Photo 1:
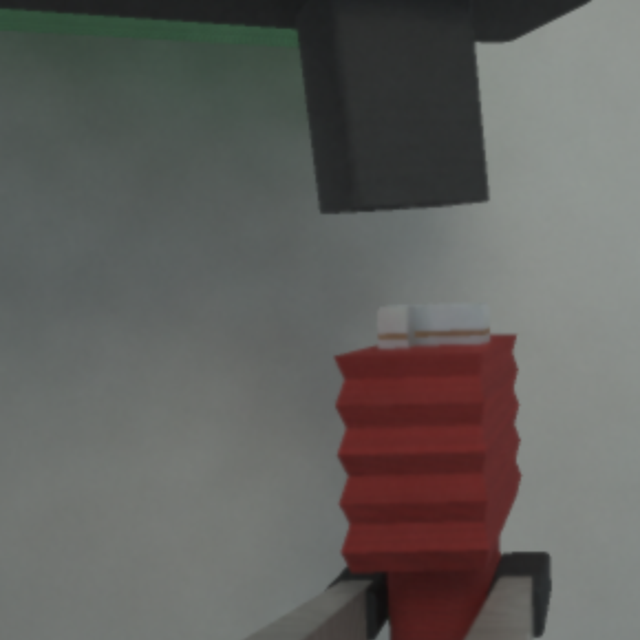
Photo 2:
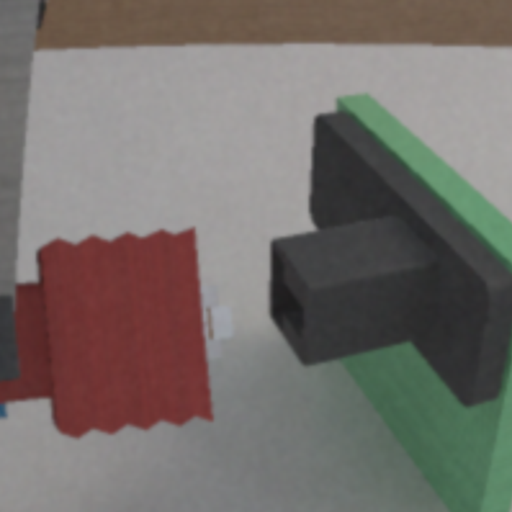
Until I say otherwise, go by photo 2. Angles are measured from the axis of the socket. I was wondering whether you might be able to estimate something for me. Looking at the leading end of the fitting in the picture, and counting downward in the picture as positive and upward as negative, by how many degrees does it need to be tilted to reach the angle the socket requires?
-6.4°

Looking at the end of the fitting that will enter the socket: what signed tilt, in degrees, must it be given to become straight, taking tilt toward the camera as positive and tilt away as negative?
-2.2°

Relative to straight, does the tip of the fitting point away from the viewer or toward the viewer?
toward

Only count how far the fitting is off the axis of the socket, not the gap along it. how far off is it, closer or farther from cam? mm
closer, 4.2 mm

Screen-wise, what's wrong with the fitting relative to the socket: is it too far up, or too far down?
It's too far down on the screen.

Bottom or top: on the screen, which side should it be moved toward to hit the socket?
top

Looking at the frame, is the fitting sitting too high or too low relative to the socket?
Too low
